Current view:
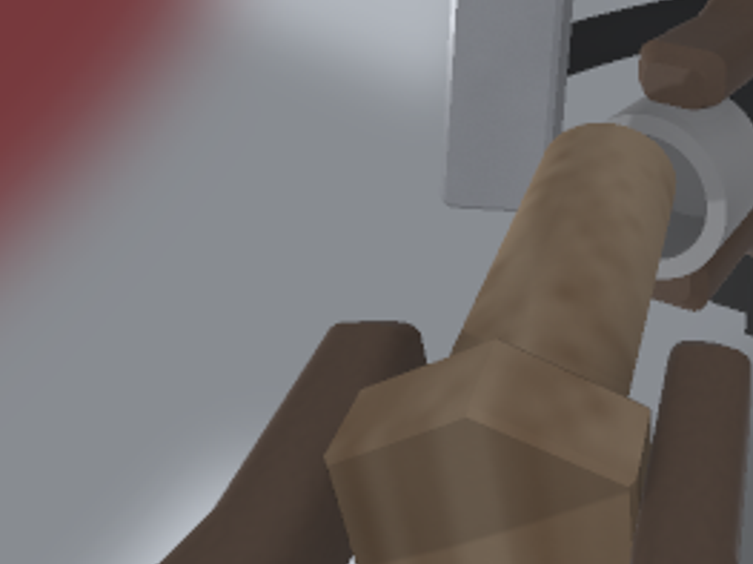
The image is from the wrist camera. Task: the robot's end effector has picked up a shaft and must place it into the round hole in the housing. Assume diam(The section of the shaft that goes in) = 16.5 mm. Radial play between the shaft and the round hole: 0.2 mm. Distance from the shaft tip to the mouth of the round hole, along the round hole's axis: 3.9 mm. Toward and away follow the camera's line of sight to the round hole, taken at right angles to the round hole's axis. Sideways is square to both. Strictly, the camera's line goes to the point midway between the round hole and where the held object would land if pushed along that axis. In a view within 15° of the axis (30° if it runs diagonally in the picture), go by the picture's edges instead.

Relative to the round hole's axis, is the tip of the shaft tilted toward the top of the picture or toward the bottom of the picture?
up

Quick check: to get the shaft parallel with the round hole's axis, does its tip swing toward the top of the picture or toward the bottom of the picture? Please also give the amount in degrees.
23 degrees down

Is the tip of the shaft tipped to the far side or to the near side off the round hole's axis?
far side

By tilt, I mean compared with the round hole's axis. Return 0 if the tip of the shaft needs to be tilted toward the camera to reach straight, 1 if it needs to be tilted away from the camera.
0

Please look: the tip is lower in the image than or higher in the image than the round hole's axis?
higher
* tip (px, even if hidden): (612, 168)
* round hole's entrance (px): (646, 197)
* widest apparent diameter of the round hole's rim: 133 px
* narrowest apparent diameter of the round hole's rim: 109 px
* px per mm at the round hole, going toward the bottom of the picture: 7.9
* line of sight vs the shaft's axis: 41 degrees
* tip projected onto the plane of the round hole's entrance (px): (627, 156)
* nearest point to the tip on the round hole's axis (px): (631, 210)
